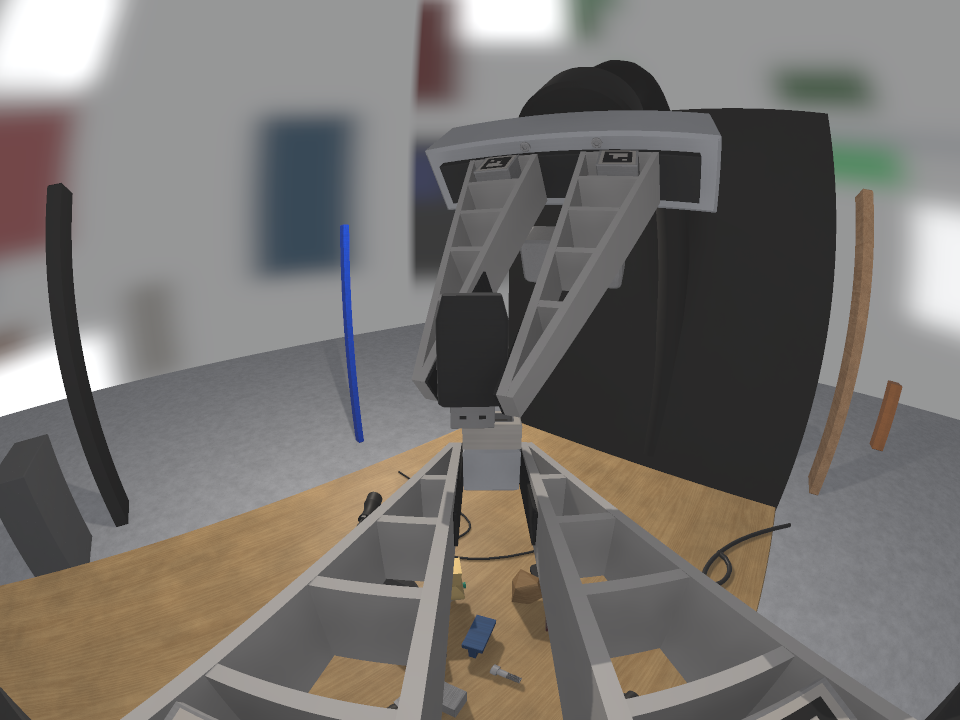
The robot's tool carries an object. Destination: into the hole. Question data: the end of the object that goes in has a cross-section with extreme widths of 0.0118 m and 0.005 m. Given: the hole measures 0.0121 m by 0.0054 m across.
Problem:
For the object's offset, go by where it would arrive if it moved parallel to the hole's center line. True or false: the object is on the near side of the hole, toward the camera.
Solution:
True
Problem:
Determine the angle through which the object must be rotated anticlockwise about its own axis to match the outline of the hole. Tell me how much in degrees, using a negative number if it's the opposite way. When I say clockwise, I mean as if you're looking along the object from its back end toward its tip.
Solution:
-2.8
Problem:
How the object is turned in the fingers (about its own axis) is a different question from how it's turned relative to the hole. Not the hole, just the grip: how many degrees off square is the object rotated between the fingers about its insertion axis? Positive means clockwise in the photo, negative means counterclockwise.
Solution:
-29.5°
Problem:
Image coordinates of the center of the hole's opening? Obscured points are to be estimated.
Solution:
(491, 417)
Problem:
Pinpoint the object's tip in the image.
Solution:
(472, 424)
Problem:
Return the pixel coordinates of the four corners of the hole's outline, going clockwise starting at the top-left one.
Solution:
(471, 413), (511, 413), (512, 421), (471, 421)
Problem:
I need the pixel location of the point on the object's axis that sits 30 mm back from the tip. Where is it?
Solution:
(471, 315)
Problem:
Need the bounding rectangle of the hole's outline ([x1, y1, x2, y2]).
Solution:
[471, 413, 512, 421]
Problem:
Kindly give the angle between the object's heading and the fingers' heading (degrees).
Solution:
52.0 degrees
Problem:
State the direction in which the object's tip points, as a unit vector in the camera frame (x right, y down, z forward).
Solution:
[0.00, 0.96, 0.27]
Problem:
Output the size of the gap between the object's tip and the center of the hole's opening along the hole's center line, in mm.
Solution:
2 mm
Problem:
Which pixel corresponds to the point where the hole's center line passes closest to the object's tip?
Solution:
(491, 411)
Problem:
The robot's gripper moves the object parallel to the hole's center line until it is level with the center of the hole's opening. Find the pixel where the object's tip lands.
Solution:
(472, 431)
